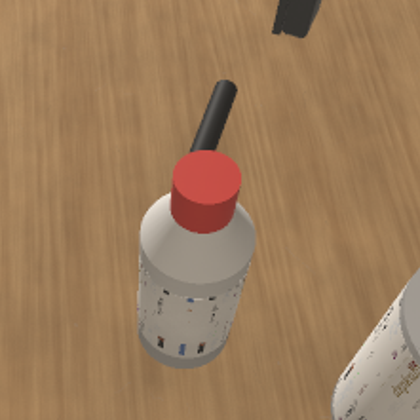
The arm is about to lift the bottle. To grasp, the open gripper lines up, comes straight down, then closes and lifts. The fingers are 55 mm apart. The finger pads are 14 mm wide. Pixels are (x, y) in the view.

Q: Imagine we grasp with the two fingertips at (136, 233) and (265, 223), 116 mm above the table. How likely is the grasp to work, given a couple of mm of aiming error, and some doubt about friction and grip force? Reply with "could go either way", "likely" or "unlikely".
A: could go either way
